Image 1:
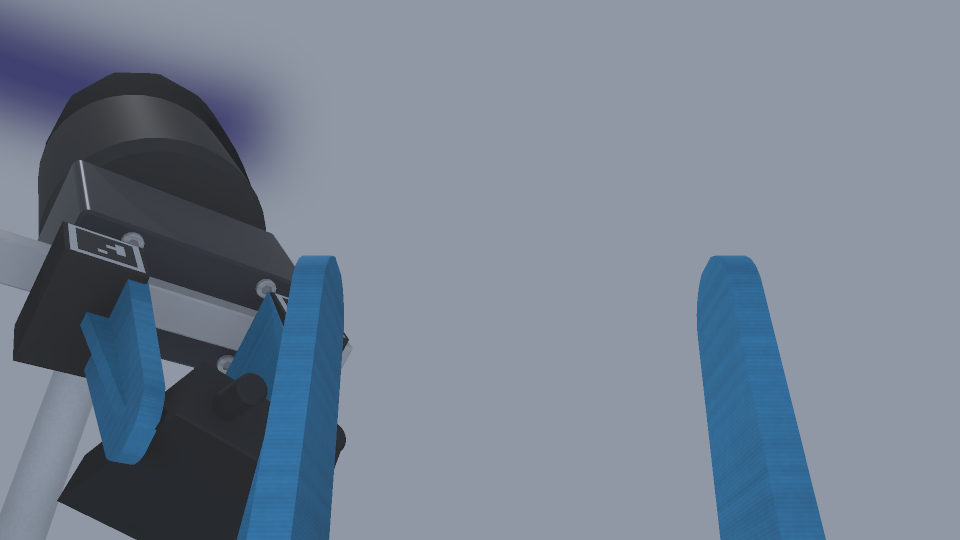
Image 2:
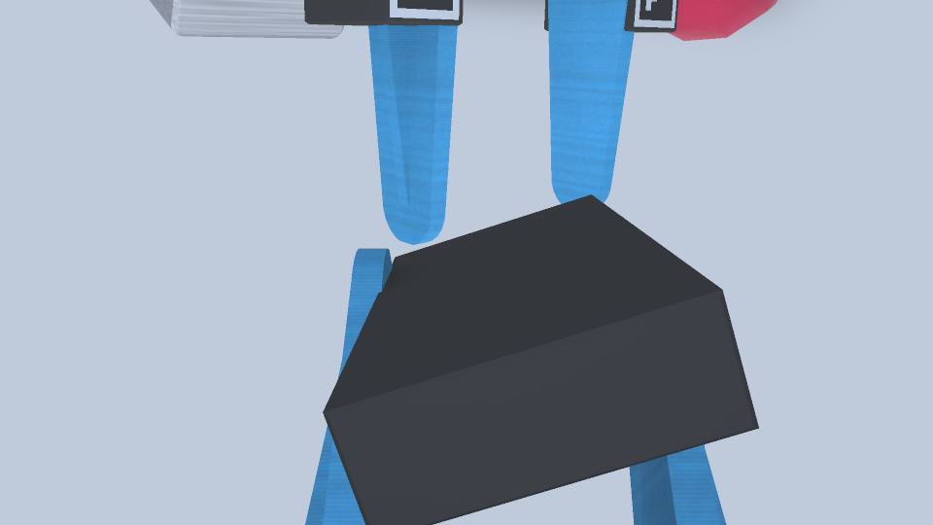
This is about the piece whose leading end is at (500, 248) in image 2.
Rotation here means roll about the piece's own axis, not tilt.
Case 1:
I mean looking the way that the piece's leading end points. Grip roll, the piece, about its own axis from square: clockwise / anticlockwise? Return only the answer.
Anticlockwise
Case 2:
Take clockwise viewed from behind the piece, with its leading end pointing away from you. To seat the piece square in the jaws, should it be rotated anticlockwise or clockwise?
Clockwise
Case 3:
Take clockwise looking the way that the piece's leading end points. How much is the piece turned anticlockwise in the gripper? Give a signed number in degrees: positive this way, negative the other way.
18
